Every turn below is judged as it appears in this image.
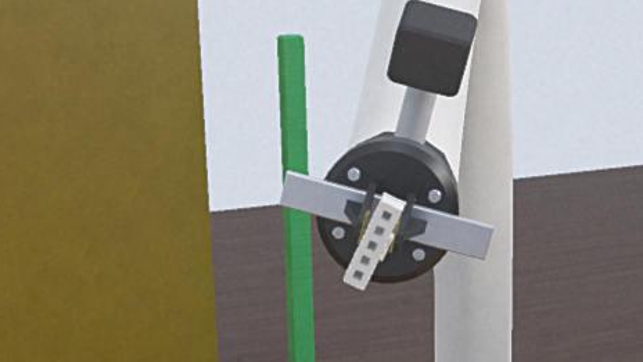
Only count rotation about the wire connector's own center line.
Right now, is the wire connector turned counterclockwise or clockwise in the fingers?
Clockwise
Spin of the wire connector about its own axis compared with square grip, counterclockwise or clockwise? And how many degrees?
Clockwise, 11 deg
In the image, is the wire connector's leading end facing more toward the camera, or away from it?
Toward
